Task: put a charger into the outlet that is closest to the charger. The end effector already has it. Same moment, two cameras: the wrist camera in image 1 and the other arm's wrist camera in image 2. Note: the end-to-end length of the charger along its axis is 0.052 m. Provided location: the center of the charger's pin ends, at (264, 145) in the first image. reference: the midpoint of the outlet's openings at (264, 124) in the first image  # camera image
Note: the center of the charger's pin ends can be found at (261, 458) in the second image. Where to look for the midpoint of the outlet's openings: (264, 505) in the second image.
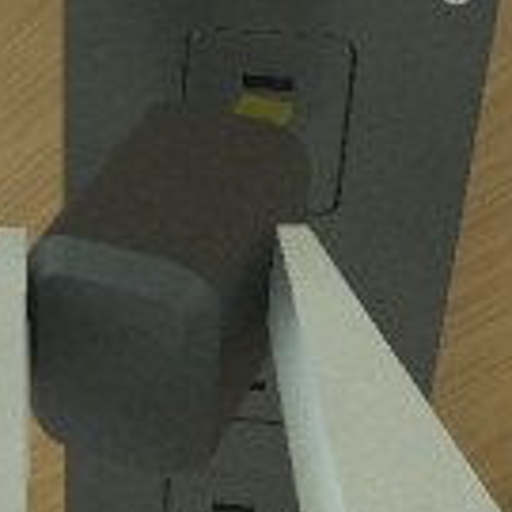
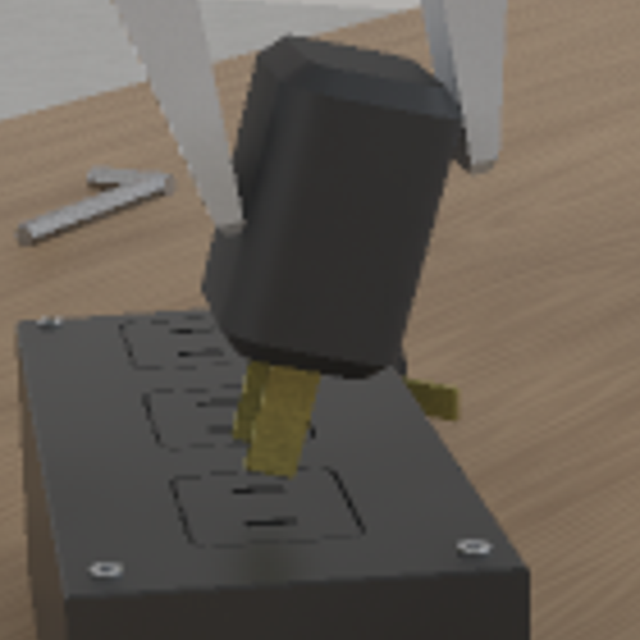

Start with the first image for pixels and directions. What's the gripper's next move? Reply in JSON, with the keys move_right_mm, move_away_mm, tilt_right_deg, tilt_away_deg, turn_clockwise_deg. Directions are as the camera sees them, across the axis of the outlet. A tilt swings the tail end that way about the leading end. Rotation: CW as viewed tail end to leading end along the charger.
{"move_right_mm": -0.4, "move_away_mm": 1.0, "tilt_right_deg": 15, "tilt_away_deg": -1, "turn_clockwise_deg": 0}
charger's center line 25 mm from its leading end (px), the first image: (196, 245)
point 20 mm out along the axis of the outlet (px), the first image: (253, 205)
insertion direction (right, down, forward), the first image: [0.18, -0.59, 0.79]
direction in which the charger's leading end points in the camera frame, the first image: [0.43, -0.55, 0.72]
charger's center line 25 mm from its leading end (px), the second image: (309, 271)
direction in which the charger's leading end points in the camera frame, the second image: [-0.18, 0.93, 0.33]
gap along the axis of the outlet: 7 mm
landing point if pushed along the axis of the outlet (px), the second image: (262, 508)
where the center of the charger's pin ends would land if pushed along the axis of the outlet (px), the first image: (268, 118)

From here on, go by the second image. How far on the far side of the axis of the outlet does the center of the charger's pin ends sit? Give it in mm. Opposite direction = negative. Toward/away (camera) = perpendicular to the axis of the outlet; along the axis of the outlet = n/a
-1
